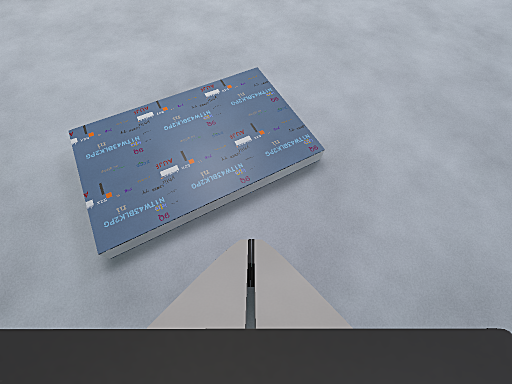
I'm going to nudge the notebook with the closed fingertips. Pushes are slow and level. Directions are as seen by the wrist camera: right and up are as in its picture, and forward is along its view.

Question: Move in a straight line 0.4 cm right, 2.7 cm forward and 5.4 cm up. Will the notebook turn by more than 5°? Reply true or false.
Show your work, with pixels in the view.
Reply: The push goes from (251, 249) to (258, 159).
In the view, it goes mostly up.
The center of mass is at (197, 145).
The push's line passes right of the center of mass.
Pushing up, right of the center of mass, turns it counterclockwise.
Answer: true
